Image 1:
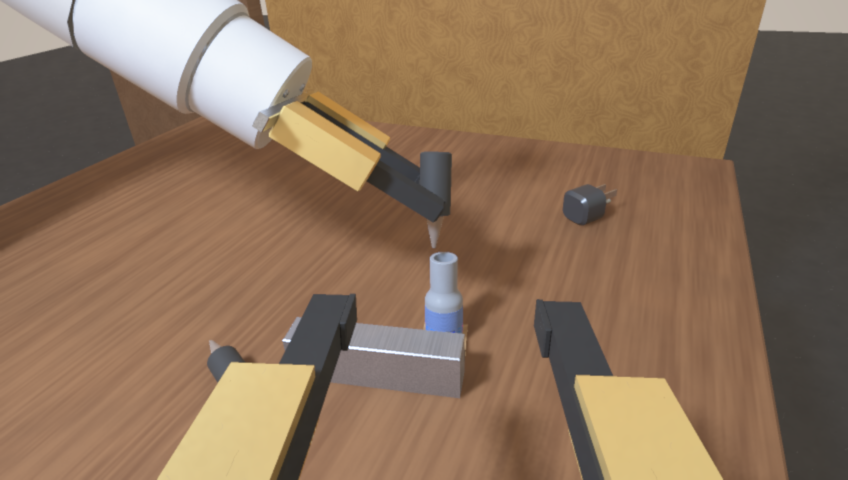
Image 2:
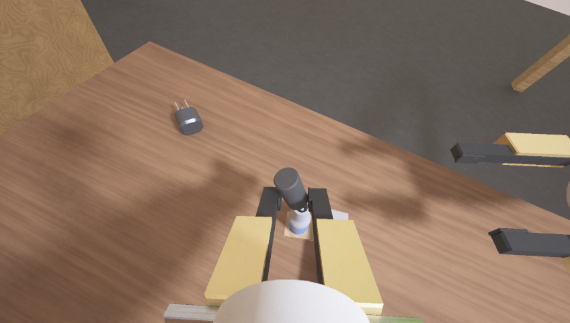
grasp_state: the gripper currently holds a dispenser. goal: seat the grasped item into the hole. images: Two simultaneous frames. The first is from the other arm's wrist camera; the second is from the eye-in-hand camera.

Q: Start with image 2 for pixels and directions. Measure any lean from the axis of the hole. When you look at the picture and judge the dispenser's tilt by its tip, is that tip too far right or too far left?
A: The tip is too far right.
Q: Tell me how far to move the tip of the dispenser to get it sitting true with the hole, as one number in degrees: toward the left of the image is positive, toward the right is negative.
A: 16°
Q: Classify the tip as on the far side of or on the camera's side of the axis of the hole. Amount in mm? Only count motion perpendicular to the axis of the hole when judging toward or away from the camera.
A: 5.7 mm to the camera's side
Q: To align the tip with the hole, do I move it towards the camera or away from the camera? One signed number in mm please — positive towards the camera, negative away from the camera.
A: -5.7
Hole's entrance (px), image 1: [443, 257]
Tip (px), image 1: [434, 247]
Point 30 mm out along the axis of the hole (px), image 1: [443, 211]
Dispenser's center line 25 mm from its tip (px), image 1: [435, 206]
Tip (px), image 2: [302, 209]
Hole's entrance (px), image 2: [301, 206]
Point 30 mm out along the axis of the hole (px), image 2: [304, 192]
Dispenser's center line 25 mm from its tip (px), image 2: [296, 197]
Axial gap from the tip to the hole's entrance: 6.9 mm
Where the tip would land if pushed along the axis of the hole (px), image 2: [301, 212]
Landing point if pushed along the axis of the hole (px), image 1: [434, 257]
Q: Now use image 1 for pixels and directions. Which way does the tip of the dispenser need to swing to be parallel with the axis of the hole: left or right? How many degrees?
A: 2° right
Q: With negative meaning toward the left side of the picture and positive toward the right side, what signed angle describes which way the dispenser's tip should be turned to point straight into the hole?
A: +2°
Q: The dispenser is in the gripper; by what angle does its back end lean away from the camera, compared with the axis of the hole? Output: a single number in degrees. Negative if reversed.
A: 16
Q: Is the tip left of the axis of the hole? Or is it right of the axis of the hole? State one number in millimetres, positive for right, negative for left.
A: -5.8
